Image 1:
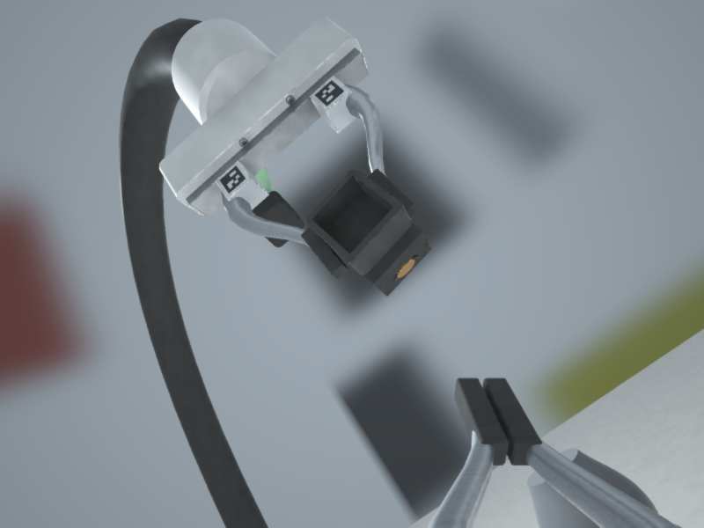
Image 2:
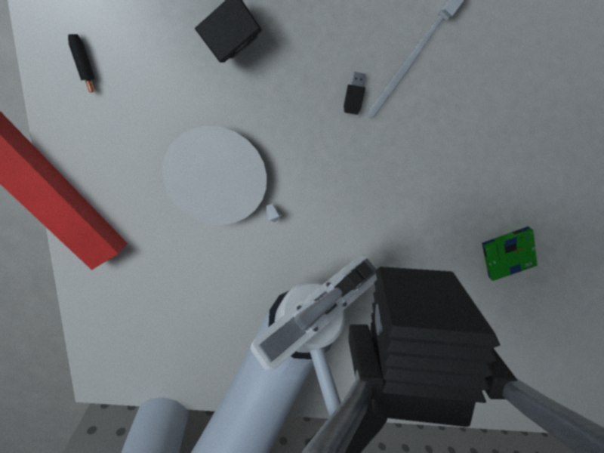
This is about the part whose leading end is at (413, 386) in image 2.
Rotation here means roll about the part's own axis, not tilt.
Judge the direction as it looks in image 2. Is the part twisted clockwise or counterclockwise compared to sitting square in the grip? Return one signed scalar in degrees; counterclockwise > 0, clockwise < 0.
-7
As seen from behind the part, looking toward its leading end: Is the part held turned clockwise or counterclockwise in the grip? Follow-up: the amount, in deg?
7 degrees clockwise
